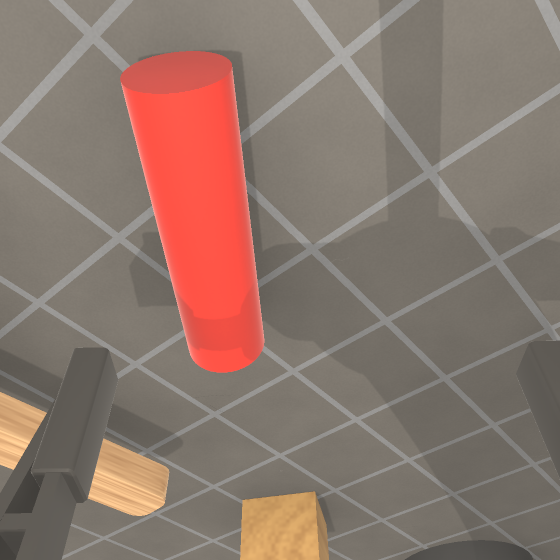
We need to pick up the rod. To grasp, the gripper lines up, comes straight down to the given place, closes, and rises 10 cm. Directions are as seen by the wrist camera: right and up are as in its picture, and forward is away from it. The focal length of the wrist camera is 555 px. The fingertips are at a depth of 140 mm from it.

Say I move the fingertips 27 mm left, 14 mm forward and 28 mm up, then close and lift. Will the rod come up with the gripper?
No

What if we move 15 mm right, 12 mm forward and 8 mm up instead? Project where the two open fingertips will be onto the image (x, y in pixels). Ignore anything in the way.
(182, 326) and (557, 321)

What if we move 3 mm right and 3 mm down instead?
(124, 374) and (531, 368)

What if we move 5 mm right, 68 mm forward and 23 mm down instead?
(180, 396) and (454, 392)

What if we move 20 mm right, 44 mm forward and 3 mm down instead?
(212, 353) and (523, 349)

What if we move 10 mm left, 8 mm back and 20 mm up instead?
(63, 284) and (493, 278)

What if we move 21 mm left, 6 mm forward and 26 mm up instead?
(41, 263) and (432, 257)

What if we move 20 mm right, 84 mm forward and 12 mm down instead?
(225, 363) and (479, 359)
